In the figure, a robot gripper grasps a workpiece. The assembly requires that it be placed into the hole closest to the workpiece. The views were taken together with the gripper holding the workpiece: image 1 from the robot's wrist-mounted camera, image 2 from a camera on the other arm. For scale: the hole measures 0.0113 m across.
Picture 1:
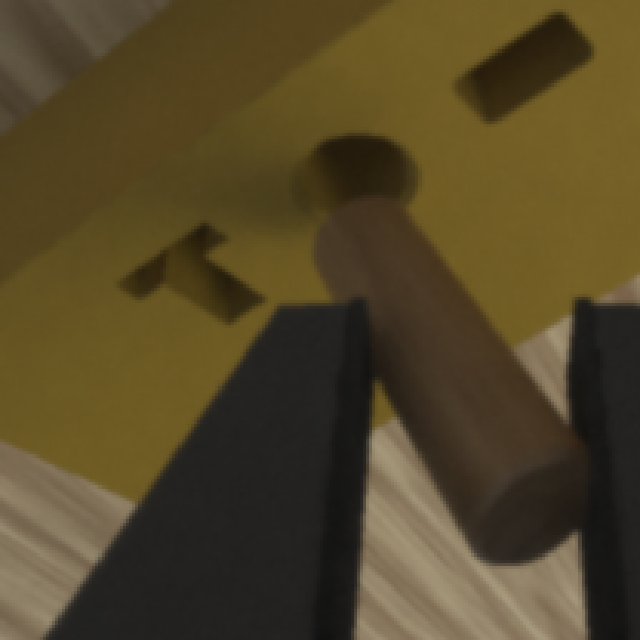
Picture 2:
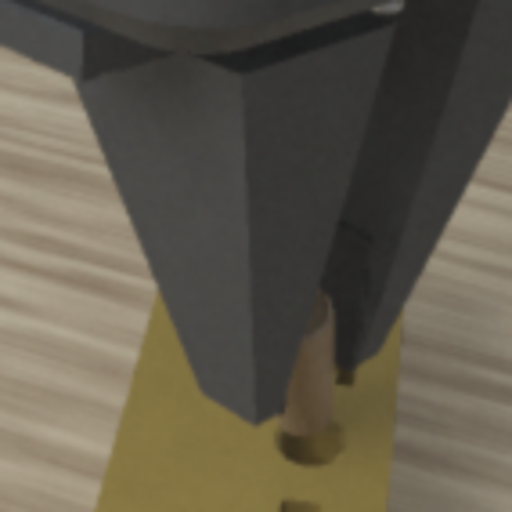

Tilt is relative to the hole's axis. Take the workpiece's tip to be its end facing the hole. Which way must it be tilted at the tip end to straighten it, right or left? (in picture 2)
left
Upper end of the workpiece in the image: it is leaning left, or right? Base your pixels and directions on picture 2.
left
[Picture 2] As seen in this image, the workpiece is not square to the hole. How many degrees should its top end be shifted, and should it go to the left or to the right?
3.3 degrees, to the right
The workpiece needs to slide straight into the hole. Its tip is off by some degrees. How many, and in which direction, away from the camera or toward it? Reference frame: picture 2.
19.5 degrees, away from the camera.
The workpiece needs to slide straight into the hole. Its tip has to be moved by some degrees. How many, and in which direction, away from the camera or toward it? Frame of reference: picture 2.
19.5 degrees, toward the camera.
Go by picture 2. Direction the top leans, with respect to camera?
Toward the camera.
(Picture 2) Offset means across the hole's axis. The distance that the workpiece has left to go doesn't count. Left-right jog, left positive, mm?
-2 mm
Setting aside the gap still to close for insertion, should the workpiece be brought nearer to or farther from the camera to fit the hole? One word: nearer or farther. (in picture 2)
nearer
